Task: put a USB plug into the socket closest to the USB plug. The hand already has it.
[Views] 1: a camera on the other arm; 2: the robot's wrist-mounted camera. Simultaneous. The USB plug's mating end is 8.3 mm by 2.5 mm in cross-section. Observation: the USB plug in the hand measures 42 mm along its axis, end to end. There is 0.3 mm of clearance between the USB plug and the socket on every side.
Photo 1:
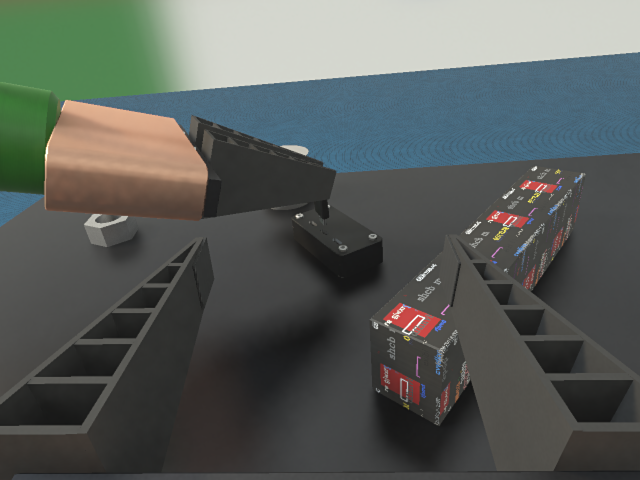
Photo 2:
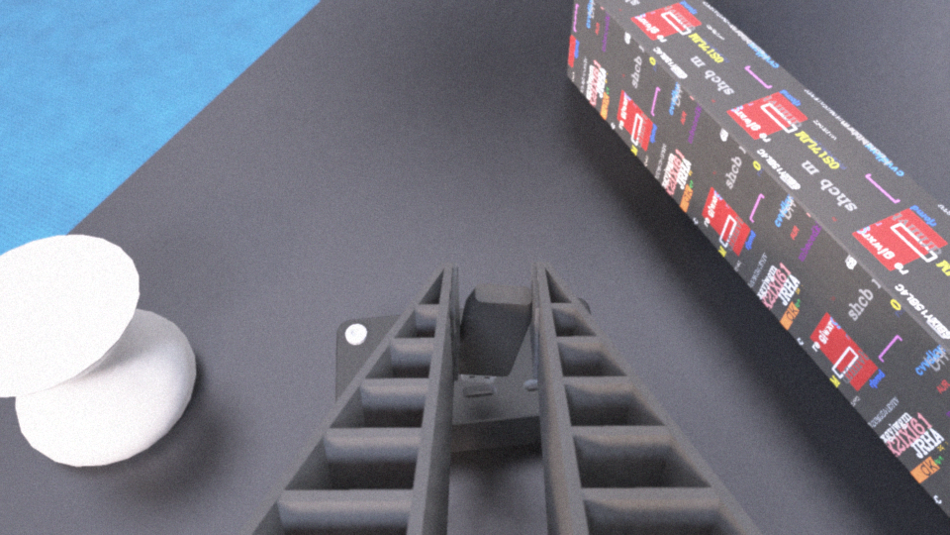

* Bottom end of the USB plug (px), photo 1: [323, 222]
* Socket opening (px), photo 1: [324, 232]
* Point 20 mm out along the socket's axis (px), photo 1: [321, 204]
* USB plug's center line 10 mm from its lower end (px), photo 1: [321, 210]
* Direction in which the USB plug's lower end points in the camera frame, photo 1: [0.11, 0.77, 0.63]
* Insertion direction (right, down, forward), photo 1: [0.09, 0.87, 0.49]
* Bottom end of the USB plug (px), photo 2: [478, 377]
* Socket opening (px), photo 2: [479, 391]
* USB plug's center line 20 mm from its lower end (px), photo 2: [488, 342]
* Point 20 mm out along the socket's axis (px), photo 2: [476, 350]
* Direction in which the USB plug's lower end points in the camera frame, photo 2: [-0.13, 0.52, 0.85]
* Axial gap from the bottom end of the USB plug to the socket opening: 7.1 mm
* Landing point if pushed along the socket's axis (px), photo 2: [478, 391]
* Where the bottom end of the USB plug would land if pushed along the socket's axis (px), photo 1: [324, 232]
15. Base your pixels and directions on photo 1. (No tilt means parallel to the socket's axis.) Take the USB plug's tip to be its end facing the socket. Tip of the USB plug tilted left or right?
Right
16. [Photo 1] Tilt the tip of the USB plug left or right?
Left
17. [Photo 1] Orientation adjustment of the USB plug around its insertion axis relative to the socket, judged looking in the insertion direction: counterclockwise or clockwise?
counterclockwise
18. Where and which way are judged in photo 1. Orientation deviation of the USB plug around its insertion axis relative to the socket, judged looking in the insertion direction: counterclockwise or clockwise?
clockwise
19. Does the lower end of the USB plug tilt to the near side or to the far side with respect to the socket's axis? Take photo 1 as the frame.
Far side
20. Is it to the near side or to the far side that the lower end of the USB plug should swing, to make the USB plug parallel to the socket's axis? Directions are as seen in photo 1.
Near side
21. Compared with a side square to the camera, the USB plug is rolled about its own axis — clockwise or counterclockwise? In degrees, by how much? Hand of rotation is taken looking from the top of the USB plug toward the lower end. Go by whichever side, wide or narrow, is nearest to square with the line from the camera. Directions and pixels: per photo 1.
Can't tell exactly from this view: somewhere between 11 degrees clockwise and 26 degrees counterclockwise. A closer look or another angle would help.
